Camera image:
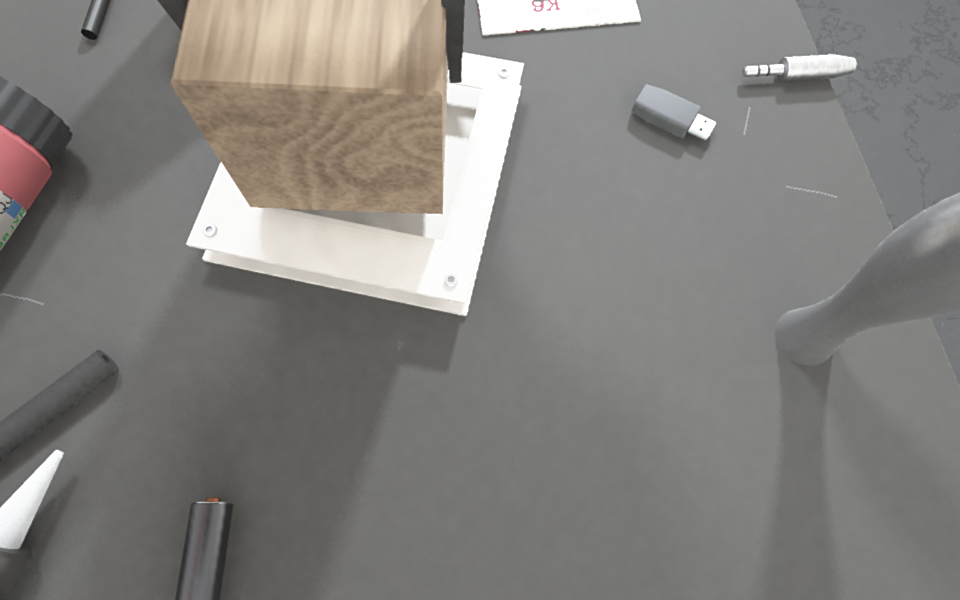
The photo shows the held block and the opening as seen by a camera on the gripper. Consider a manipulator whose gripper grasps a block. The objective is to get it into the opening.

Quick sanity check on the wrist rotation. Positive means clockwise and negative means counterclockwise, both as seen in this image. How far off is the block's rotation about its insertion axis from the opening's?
-12°
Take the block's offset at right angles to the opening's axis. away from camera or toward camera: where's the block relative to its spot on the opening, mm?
away from camera, 2.5 mm
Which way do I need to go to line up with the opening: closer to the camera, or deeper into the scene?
Closer to the camera.
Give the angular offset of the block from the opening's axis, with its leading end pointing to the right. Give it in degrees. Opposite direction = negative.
-2
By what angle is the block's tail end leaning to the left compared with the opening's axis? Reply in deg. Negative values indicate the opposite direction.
-2
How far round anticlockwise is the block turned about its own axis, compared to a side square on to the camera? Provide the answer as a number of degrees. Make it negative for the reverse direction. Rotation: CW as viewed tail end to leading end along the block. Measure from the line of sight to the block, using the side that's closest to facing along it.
-16
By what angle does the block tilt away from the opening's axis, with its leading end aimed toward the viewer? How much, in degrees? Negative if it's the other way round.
-2
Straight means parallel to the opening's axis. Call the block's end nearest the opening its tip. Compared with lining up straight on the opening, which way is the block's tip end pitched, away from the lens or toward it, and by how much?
Away from the lens, 2°
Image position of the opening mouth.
(375, 142)
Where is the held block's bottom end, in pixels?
(355, 130)
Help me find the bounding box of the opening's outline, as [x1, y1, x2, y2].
[260, 55, 482, 239]
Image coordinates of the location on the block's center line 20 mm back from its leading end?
(345, 88)
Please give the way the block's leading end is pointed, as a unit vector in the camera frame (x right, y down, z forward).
[-0.06, 0.32, 0.94]
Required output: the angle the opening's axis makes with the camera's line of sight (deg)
36
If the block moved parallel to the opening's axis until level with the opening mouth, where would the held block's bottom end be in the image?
(358, 139)
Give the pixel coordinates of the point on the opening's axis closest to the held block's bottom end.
(373, 133)
